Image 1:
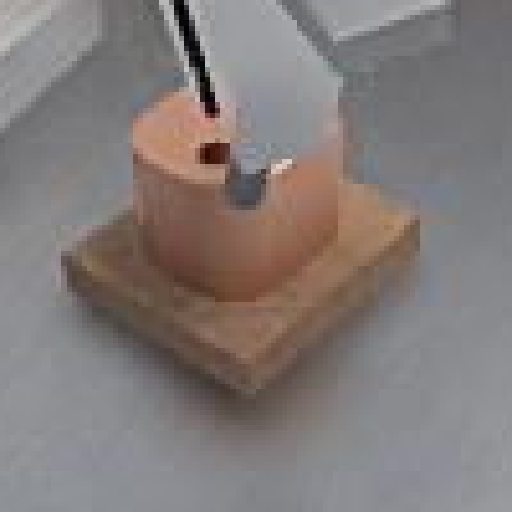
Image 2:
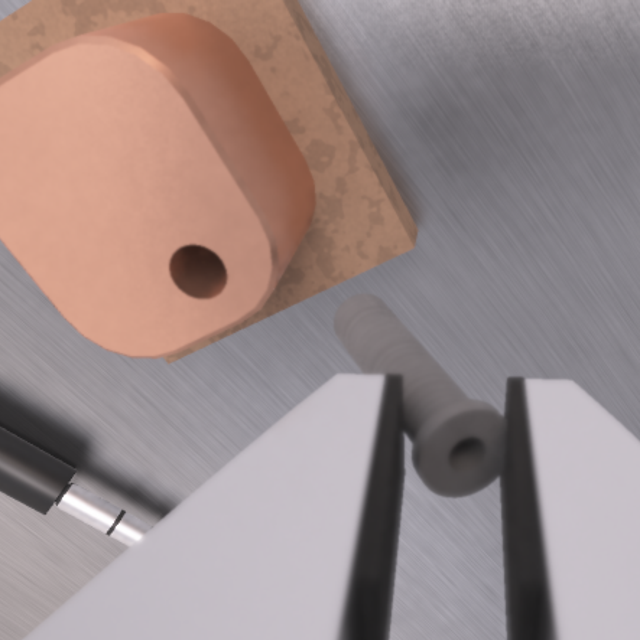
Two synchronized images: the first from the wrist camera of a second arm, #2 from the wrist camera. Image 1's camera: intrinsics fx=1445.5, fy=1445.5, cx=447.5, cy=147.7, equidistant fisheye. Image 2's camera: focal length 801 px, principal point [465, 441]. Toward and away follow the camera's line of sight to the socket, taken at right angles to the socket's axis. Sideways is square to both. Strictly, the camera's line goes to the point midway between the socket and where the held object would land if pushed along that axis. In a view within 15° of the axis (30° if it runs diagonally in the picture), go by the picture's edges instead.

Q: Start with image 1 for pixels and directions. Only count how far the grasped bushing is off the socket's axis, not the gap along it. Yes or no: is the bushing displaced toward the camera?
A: Yes
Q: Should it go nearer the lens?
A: No
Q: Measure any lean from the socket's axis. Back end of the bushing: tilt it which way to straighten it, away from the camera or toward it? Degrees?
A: Away from the camera, 24°
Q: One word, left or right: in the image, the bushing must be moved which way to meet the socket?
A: left
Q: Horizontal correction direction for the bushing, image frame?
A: left
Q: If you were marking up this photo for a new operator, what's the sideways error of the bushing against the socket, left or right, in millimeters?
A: Right, 4.8 mm
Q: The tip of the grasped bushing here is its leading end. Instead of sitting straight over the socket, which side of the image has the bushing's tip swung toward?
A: Left
